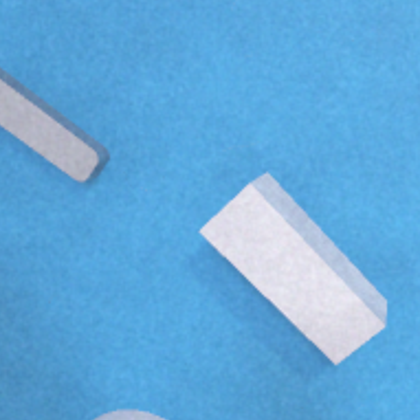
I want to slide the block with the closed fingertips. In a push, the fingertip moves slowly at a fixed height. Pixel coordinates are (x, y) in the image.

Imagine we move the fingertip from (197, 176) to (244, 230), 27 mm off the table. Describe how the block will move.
It slides along with almost no turn.
